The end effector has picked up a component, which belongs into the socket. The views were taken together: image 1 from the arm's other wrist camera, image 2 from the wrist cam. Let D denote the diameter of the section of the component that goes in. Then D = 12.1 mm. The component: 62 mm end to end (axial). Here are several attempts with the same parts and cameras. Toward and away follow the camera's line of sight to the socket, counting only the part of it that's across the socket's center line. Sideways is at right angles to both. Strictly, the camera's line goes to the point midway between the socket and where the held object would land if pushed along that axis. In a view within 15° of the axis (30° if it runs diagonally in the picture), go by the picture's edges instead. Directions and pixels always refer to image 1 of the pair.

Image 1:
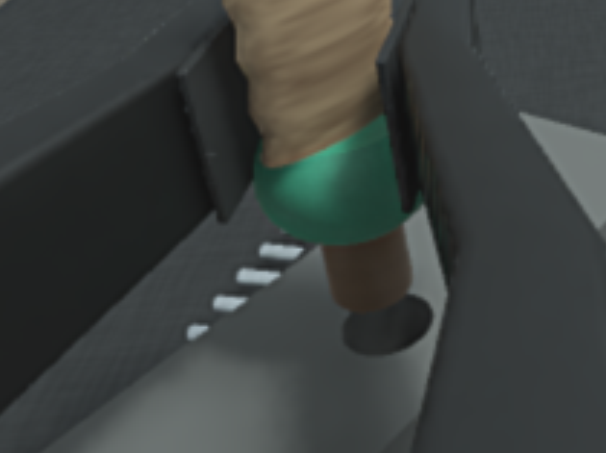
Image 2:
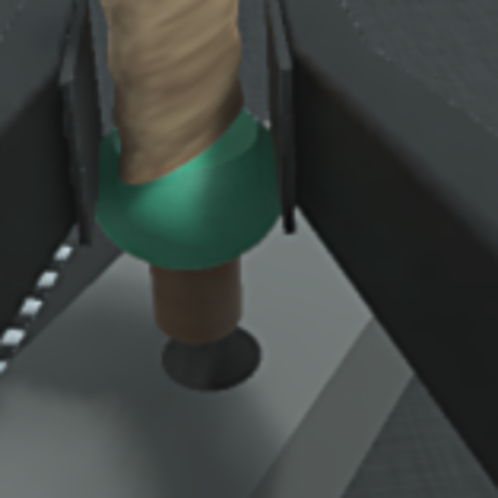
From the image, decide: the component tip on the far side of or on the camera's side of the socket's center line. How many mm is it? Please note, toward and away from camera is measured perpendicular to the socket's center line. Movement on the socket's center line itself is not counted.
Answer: 1.3 mm to the far side
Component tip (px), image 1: (373, 286)

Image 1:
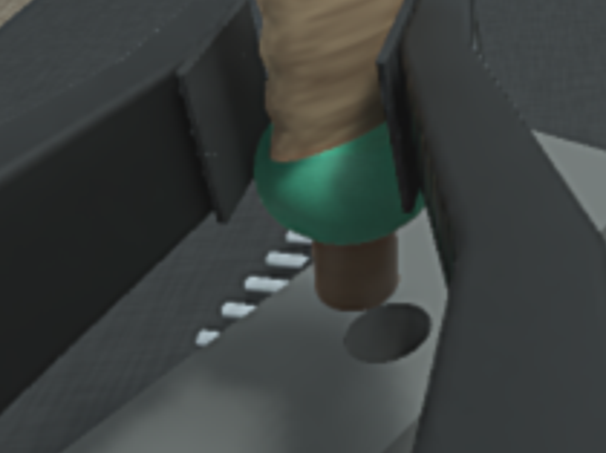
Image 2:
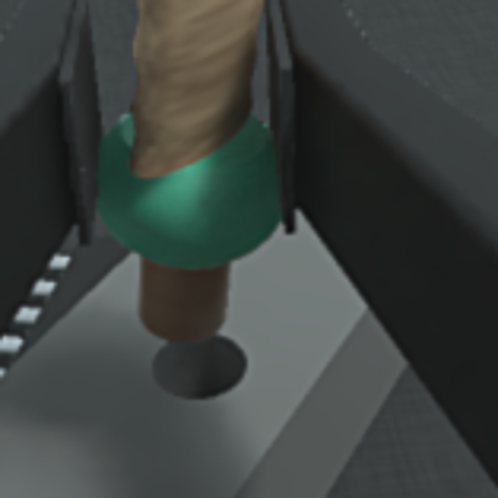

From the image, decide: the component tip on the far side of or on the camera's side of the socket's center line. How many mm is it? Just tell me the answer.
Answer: 3.7 mm to the camera's side
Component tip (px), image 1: (357, 286)

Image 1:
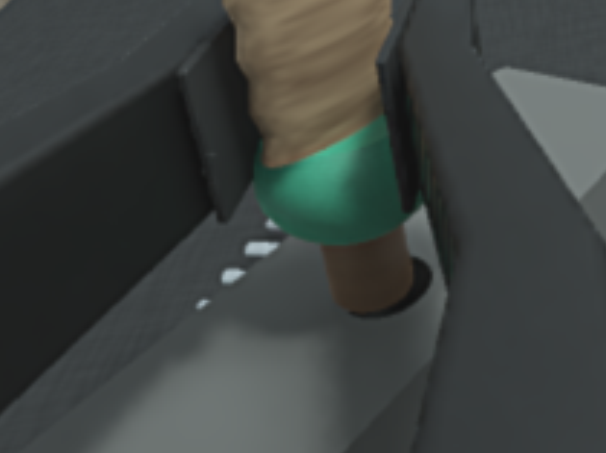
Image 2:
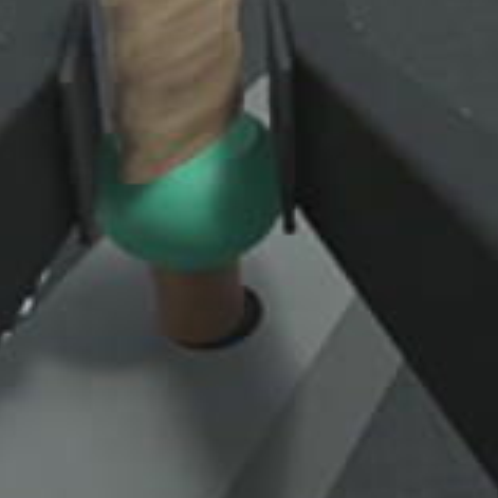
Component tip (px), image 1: (373, 286)

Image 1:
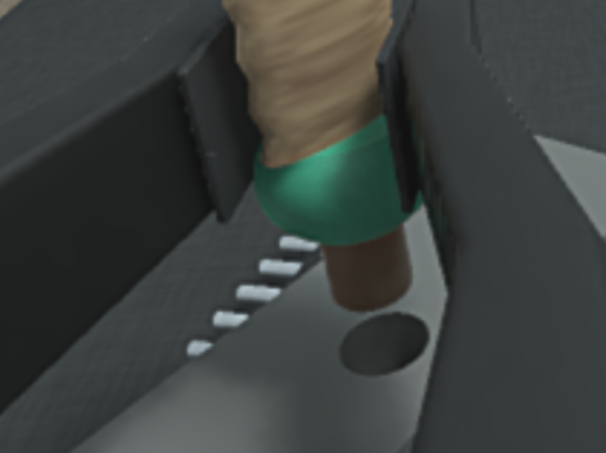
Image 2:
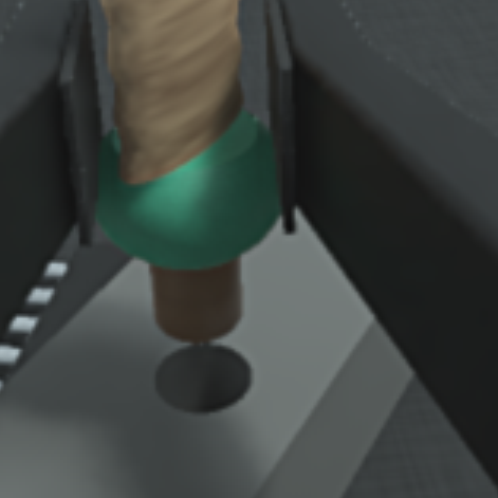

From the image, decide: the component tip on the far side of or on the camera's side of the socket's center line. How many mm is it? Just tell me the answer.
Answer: 0.0 mm
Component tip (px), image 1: (373, 286)

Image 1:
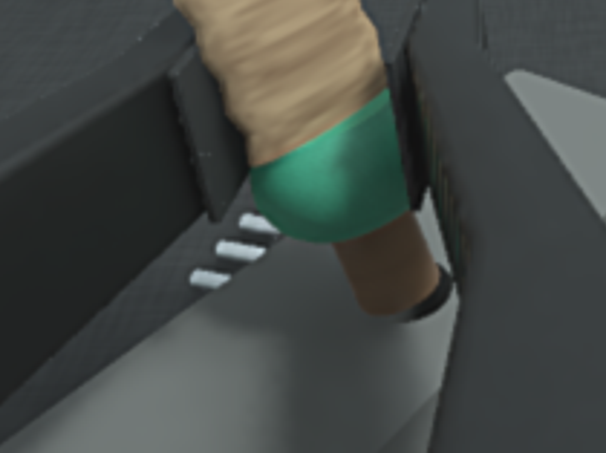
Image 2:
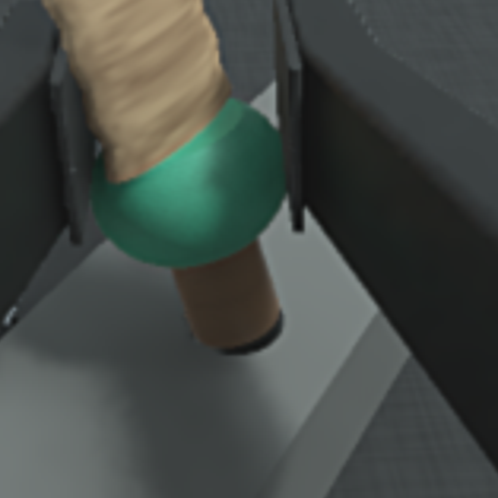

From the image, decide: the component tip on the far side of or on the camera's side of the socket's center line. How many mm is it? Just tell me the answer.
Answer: 4.0 mm to the camera's side
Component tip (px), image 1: (400, 290)

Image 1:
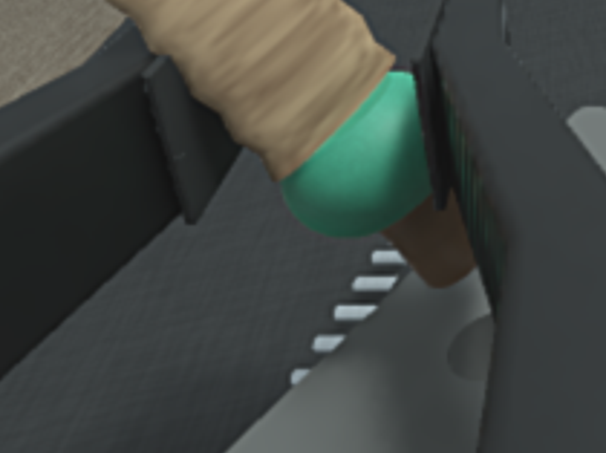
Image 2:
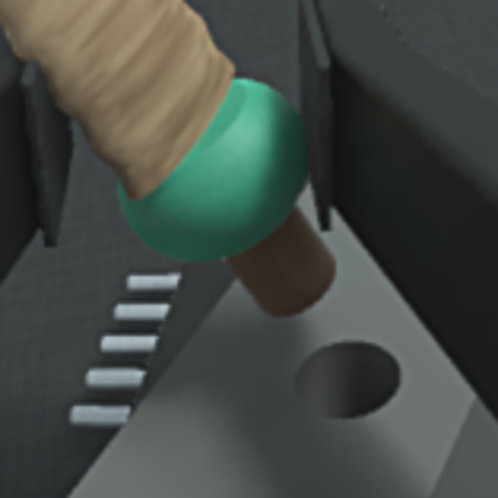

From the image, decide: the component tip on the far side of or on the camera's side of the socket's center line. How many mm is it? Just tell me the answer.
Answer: 10.5 mm to the far side
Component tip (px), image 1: (460, 258)
